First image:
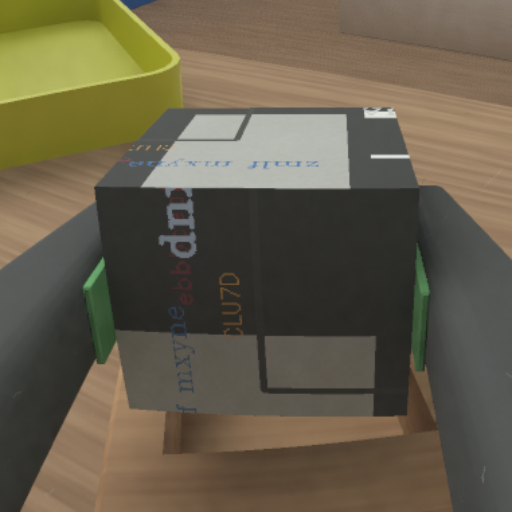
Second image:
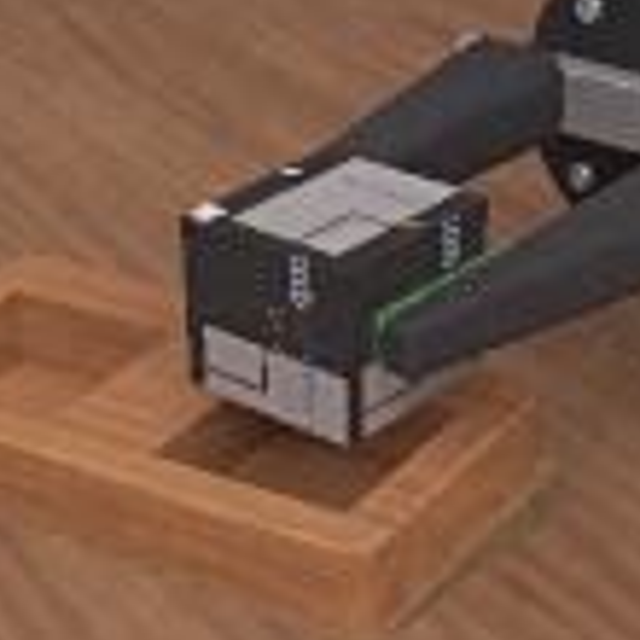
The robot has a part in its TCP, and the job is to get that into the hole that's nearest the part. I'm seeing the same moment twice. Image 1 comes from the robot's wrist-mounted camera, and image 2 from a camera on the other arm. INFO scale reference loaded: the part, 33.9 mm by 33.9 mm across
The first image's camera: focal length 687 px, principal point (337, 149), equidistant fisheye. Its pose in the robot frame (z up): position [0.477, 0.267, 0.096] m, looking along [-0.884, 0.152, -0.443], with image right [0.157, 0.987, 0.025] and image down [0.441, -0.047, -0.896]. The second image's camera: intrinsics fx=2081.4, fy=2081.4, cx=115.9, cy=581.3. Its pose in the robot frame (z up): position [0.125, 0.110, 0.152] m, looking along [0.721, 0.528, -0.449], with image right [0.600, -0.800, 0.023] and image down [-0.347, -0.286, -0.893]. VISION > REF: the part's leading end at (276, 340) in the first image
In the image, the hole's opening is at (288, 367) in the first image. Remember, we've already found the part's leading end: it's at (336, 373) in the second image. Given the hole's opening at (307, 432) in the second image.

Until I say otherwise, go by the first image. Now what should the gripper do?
Roll the part 9° counterclockwise, as seen from its tail end. Move the part 1.7 mm right and 5.9 mm away from the camera. Then guide it straight in.
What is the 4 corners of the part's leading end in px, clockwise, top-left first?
(182, 281), (388, 283), (406, 416), (129, 409)
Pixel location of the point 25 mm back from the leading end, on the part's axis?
(269, 173)
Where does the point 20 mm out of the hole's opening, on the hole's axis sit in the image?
(284, 252)
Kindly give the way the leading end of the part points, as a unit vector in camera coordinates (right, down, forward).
[0.00, 0.95, 0.30]
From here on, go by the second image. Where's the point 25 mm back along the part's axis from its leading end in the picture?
(333, 233)
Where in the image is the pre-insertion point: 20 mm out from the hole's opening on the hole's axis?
(305, 324)
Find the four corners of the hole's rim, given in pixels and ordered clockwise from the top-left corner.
(151, 454), (274, 360), (462, 411), (345, 515)
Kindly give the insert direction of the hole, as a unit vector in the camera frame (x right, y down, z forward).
[0.07, 0.83, 0.56]
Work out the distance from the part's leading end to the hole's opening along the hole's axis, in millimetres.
9.0 mm
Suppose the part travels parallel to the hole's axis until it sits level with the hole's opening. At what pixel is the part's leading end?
(336, 420)
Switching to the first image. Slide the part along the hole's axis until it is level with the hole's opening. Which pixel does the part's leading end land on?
(278, 390)
